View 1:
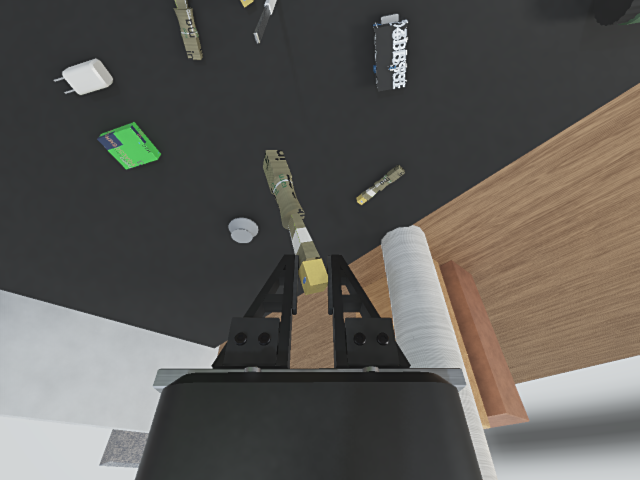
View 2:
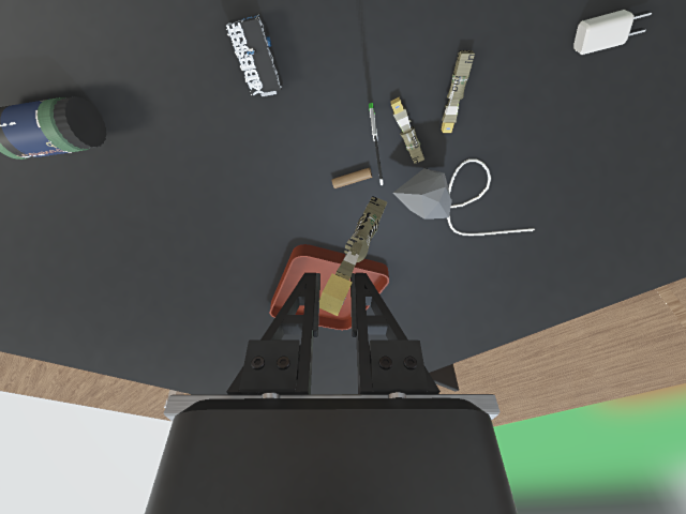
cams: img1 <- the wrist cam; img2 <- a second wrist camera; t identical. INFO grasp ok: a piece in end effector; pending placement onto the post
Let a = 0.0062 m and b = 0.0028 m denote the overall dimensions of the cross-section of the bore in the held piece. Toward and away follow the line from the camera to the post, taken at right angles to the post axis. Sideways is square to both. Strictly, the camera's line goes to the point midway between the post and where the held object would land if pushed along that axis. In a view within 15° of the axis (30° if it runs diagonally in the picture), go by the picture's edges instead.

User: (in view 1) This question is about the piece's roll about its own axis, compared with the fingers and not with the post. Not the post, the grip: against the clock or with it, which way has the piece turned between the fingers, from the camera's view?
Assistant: with
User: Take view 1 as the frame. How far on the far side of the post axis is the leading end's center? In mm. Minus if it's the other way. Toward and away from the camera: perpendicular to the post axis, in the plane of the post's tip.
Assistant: 29
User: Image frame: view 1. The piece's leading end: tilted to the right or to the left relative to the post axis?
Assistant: Left
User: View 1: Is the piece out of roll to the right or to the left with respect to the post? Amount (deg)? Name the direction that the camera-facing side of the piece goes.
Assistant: Right, 27°
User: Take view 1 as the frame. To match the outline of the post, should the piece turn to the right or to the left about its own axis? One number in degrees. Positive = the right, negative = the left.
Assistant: -27
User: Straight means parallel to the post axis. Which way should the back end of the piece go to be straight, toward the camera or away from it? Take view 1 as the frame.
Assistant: Toward the camera, by 4°.
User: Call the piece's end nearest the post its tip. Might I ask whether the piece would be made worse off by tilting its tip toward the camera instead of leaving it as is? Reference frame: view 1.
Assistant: Yes
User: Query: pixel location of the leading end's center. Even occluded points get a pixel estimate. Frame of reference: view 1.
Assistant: (272, 158)
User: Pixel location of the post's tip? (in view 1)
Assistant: (256, 38)
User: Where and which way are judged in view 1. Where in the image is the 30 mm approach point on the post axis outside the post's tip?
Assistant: (249, 56)
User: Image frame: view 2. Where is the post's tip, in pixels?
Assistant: (381, 182)
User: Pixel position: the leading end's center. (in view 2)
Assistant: (376, 207)
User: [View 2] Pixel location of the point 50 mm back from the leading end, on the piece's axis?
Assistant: (350, 261)
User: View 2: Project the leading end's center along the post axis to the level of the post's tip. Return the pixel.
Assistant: (368, 140)
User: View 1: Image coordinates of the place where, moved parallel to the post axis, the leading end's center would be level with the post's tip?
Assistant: (282, 97)
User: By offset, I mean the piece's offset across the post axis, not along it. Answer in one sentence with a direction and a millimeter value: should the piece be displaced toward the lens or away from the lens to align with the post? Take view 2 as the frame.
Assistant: It should be displaced 38 mm away from the lens.
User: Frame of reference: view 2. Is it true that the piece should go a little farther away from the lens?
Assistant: Yes
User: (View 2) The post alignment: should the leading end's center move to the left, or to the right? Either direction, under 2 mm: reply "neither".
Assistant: Right
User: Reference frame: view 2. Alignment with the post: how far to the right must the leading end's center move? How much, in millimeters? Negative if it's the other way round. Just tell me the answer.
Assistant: 5
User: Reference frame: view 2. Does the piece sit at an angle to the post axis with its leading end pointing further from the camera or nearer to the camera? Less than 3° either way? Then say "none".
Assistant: Further
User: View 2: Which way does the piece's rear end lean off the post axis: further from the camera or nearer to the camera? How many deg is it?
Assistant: Nearer, 14°
